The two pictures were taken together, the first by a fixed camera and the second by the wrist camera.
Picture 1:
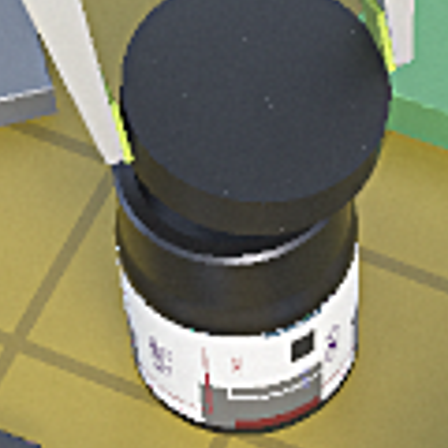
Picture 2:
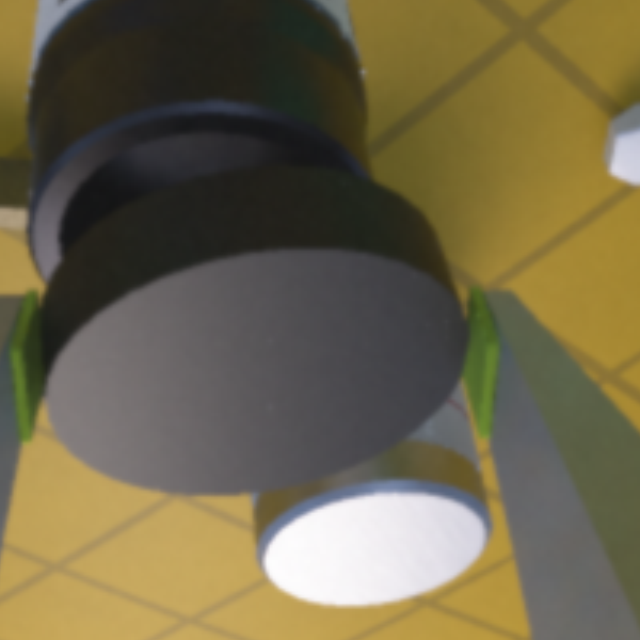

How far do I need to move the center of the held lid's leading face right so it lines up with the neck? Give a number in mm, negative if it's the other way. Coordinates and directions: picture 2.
-5.2
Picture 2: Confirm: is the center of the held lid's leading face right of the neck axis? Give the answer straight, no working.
yes
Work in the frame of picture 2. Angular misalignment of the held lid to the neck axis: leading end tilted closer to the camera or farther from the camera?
closer
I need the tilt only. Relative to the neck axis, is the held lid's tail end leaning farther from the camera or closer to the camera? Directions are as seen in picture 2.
farther
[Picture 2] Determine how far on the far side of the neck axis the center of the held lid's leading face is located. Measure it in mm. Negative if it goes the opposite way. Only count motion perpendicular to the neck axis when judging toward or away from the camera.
0.3
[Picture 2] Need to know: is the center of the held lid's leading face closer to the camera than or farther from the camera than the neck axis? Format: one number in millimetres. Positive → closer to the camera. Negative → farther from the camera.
-0.3
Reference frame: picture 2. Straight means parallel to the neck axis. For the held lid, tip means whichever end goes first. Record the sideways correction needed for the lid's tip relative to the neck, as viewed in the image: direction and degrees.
Right, 5.4°
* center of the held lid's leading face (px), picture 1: [251, 121]
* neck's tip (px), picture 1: [231, 160]
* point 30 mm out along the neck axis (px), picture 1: [224, 80]
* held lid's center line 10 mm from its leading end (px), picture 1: [255, 95]
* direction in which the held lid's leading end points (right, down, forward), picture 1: [-0.10, 0.44, 0.89]
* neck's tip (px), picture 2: [204, 243]
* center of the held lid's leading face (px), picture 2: [245, 306]
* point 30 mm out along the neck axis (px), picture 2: [213, 407]
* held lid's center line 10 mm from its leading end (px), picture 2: [257, 364]
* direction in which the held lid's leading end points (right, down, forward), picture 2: [-0.15, -0.63, 0.76]
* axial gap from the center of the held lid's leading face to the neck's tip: 12.6 mm
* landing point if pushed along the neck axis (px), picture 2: [239, 242]
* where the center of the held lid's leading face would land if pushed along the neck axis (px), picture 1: [253, 153]
